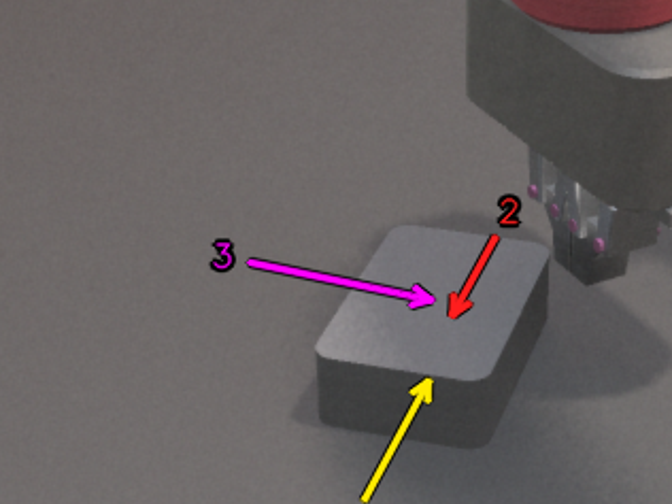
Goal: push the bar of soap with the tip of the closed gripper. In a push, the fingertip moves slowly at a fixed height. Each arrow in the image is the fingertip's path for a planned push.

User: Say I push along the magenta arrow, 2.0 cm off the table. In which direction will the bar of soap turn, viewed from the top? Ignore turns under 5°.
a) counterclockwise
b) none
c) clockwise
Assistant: c
